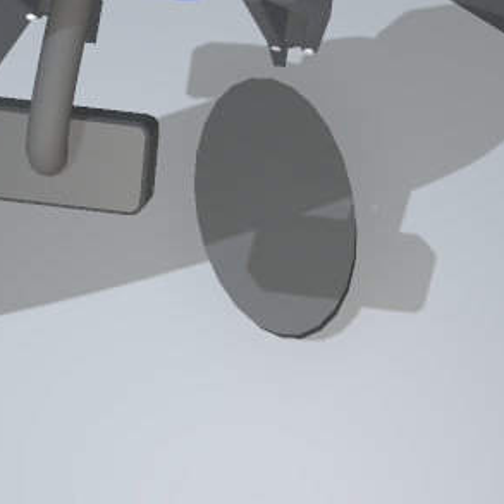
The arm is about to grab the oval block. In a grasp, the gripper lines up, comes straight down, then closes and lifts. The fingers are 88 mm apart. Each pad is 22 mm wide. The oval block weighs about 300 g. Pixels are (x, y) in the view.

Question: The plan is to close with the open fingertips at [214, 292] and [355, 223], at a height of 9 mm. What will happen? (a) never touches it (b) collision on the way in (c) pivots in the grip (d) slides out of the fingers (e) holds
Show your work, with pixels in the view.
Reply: Way in: a finger hits the oval block at [345, 199].
Answer: b
